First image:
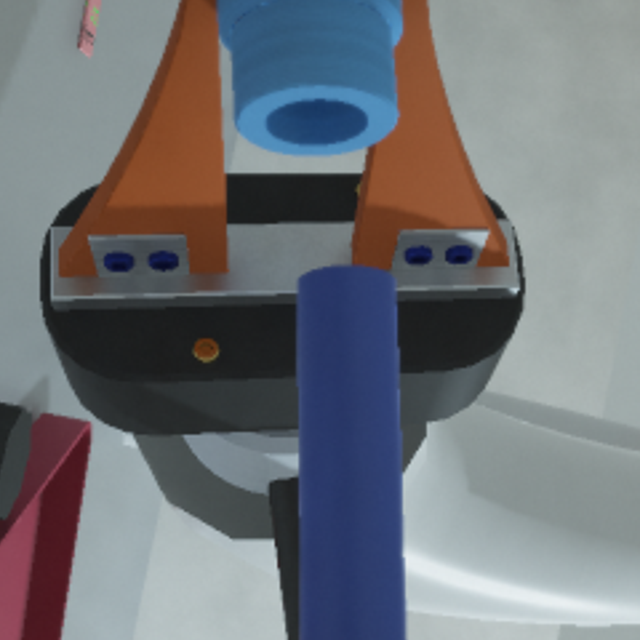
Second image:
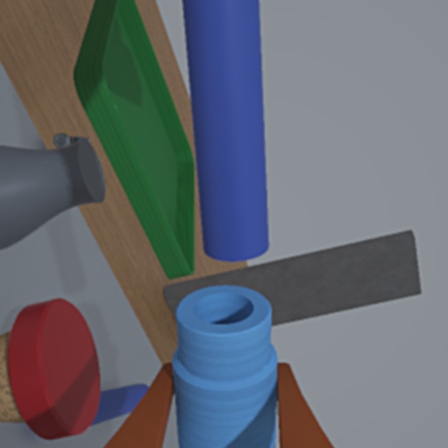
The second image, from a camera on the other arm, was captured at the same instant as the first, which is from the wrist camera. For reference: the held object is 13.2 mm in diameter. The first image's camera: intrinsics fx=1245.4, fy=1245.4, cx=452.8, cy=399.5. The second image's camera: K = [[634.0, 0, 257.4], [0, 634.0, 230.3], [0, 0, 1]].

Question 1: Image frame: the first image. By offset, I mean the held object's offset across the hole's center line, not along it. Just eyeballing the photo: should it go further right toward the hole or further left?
It should go further left.
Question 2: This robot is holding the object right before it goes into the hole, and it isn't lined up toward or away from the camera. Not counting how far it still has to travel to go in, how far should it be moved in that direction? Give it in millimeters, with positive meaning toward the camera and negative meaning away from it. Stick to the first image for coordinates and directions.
+8.4 mm
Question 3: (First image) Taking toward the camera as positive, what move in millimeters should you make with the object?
8.4 mm
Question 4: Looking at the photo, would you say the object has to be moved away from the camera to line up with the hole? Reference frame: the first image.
No
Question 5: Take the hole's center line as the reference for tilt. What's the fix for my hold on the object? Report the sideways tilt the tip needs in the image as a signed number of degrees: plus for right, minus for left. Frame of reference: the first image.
-2°
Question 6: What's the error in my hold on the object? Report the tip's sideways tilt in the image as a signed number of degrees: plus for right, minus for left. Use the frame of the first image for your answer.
2°
